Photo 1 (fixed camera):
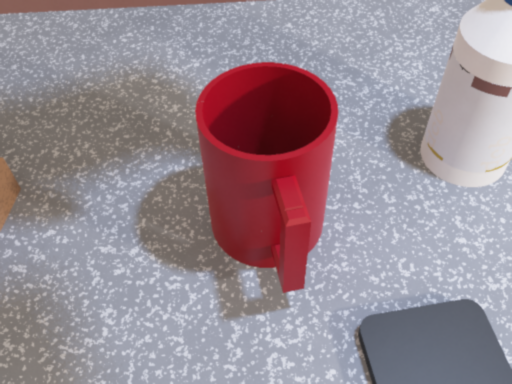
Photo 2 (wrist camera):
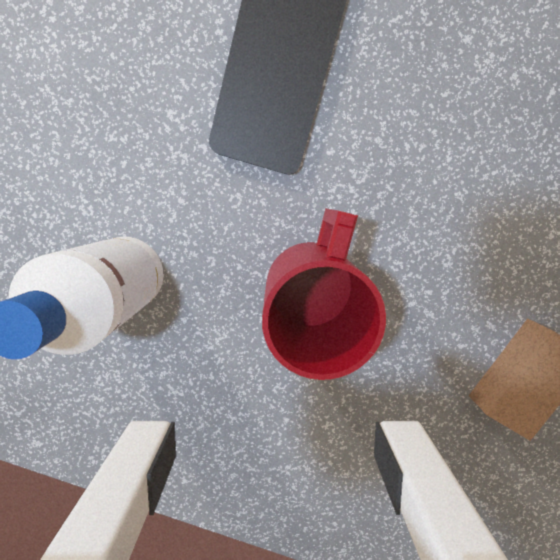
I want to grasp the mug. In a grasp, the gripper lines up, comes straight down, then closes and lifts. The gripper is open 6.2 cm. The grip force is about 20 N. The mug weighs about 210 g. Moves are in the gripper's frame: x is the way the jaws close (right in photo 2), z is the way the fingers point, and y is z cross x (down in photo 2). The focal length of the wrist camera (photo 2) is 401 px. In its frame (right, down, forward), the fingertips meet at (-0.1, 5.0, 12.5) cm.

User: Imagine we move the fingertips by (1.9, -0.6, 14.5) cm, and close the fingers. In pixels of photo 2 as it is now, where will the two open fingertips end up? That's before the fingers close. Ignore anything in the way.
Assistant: (257, 302) and (350, 302)

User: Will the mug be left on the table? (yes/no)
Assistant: yes
